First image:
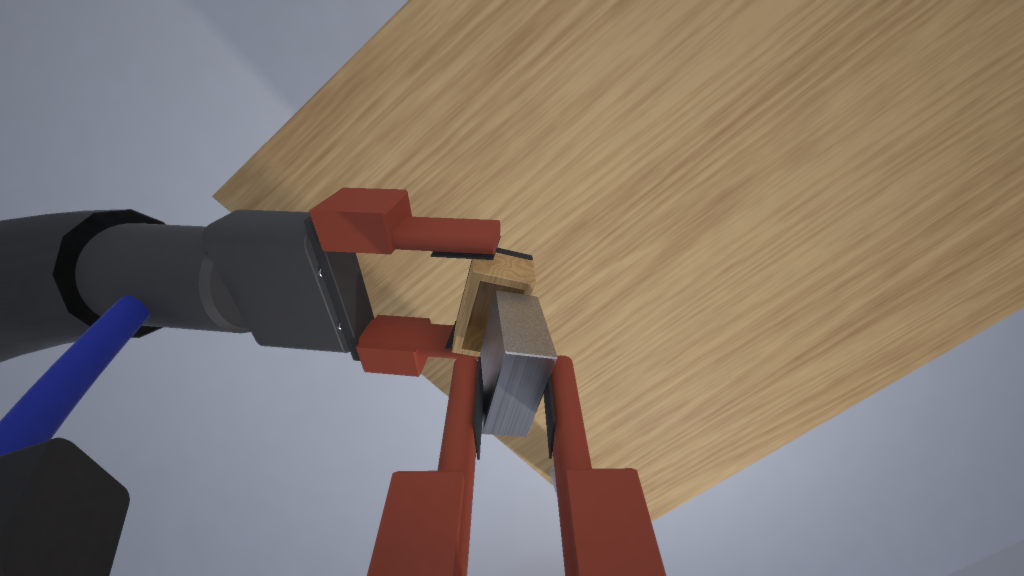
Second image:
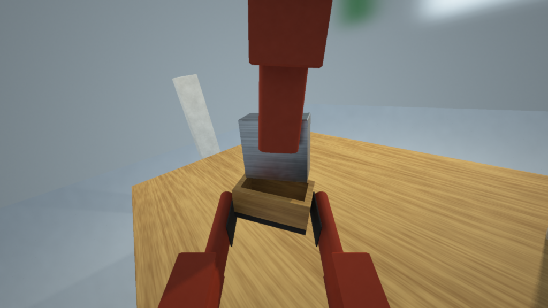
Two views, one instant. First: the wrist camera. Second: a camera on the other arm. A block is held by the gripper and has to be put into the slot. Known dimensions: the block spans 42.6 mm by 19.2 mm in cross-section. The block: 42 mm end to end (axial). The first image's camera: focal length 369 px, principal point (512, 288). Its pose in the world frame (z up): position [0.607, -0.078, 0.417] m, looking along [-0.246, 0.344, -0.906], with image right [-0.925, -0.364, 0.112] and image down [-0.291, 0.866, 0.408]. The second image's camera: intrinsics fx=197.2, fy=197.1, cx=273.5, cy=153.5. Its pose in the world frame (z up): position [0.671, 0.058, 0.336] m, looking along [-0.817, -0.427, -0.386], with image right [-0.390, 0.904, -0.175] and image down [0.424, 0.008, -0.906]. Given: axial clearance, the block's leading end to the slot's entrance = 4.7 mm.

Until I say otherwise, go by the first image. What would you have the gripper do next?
Swing the block's back end 5° to the left and 6° further from the camera, pivoting on its leading end. Shift the block 7.2 mm to the left and 1.9 mm nearer to the camera. Then guide it straight in.

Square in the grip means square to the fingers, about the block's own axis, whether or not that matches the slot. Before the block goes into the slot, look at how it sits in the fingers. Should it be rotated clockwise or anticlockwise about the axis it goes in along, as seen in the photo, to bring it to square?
It should be rotated anticlockwise.

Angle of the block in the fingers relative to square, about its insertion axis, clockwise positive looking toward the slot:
+14°
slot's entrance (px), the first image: (490, 321)
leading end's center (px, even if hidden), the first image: (506, 331)
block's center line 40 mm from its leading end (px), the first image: (516, 395)
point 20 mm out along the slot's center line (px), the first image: (489, 352)
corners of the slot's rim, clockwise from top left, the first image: (480, 280), (524, 290), (500, 355), (461, 348)
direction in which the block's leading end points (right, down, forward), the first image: [-0.11, -0.51, 0.85]
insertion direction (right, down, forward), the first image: [-0.02, -0.60, 0.80]
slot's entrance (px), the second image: (275, 185)
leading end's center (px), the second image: (278, 173)
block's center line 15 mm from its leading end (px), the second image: (277, 154)
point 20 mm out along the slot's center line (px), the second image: (276, 160)
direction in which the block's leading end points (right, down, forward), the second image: [0.06, 0.92, 0.39]
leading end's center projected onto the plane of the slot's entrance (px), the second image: (278, 179)
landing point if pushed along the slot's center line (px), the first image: (505, 324)

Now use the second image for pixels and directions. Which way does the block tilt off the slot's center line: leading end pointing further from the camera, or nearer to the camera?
nearer

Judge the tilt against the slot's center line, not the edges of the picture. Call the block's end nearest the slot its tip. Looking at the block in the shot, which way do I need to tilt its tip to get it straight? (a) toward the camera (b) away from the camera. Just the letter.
b

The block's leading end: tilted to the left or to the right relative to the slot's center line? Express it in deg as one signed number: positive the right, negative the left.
6

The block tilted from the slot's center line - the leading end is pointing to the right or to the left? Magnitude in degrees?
right, 6°
